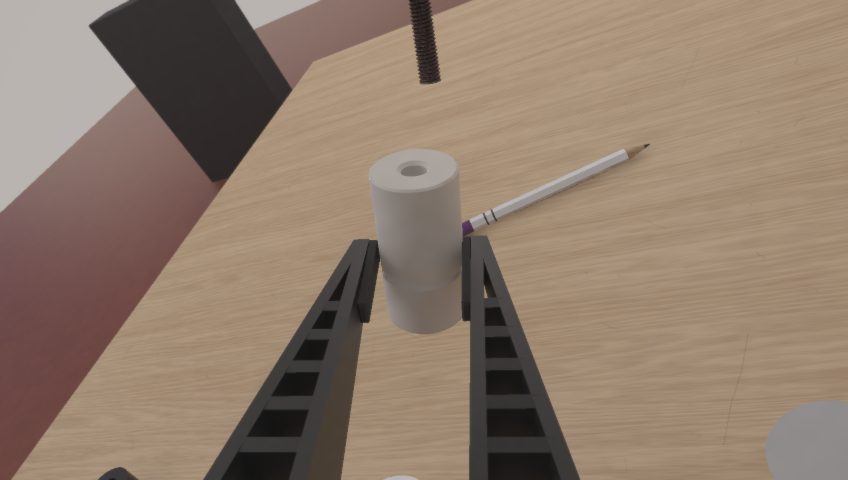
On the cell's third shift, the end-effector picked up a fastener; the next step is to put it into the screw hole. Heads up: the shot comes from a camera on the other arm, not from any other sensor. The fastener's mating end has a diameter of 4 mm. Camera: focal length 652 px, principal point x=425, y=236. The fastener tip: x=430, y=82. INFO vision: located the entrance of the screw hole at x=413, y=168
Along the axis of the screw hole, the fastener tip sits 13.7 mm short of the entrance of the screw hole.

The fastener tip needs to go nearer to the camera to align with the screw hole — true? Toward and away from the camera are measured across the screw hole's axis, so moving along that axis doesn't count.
Yes
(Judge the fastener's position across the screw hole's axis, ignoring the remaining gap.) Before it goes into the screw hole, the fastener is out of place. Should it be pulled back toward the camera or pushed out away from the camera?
Pulled back
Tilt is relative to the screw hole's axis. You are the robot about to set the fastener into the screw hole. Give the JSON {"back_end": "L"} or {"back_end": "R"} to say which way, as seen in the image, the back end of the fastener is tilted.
{"back_end": "L"}
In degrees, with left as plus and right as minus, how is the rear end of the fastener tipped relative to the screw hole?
+3°
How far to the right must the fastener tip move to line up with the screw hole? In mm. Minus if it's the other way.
-4.3
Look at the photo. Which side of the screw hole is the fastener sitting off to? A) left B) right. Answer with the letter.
B
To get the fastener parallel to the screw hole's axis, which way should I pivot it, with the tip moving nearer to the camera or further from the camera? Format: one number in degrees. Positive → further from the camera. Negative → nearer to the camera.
+9
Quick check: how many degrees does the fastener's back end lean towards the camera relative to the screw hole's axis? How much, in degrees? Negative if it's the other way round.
-9
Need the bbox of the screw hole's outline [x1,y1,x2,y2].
[400, 162, 426, 174]
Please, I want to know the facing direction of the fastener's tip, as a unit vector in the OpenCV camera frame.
[0.14, 0.90, 0.41]
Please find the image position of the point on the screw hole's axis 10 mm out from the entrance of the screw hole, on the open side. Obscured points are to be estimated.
x=408, y=116
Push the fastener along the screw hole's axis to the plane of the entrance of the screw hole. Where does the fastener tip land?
x=435, y=152
